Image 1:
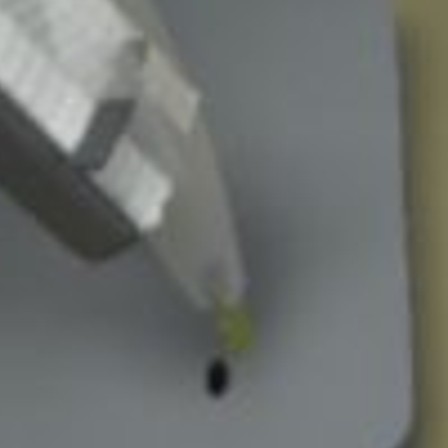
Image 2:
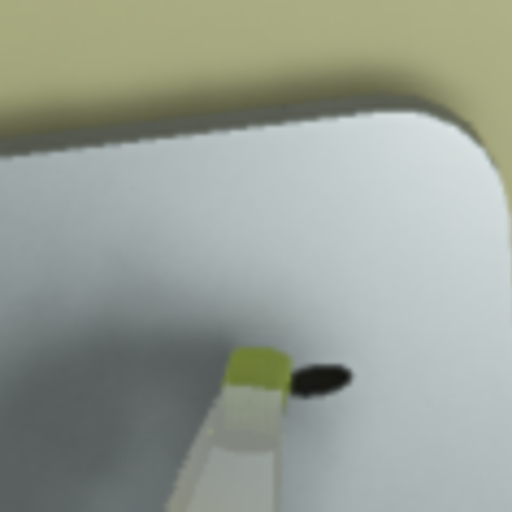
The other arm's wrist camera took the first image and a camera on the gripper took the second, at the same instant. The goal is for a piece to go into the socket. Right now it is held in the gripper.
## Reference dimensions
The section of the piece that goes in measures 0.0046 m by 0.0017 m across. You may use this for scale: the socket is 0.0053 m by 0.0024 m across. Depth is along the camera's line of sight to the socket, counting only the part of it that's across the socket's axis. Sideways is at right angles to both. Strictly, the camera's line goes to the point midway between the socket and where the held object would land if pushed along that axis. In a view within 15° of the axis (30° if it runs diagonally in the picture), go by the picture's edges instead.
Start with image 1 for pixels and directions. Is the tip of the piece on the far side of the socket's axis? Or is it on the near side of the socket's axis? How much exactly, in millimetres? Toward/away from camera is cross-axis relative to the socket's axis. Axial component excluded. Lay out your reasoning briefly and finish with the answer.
Image 1: tip at [242, 345], socket at [217, 378]
Image 2: tip at [262, 357], socket at [317, 380]
Let g be the gap along the axis, d the offset away from image 1's camera, and s the offset to the right in image 1
s ≈ 3.2 mm
In image 1 it looks 2.5 mm out along the axis: 0.71 g + 0.71 d - 0.01 s = 2.5
In image 2 it looks -3.8 mm across the axis (right is positive): -0.98 d - 0.21 s = -3.8
Solving: g = 0.4 mm, d = 3.2 mm
So: far side, 3.2 mm
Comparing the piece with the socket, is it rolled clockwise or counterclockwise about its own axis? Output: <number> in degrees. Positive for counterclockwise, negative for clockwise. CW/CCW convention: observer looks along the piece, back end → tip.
-11
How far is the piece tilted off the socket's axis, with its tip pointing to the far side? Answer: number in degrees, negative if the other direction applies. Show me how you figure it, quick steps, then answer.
If it were straight, the piece would be seen about 46° from end-on
It's seen about 56° from end-on
Its back end leans 56 - 46 = 10° to the far side, so its tip points to the near side
So: -10
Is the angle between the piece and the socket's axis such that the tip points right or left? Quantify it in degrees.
right, 6°
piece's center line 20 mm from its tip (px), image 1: [169, 174]
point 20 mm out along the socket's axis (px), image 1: [169, 225]
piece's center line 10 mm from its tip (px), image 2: [241, 451]
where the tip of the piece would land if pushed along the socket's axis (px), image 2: [262, 354]
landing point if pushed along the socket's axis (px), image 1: [243, 348]
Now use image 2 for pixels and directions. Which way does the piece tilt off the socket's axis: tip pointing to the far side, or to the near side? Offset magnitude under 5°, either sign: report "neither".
near side
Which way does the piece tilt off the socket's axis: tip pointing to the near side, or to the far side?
near side
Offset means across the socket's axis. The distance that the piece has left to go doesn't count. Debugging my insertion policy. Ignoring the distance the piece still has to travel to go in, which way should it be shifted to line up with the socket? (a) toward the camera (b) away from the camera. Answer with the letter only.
b
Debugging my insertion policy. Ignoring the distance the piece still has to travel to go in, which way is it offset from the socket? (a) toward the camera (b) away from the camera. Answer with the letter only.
a
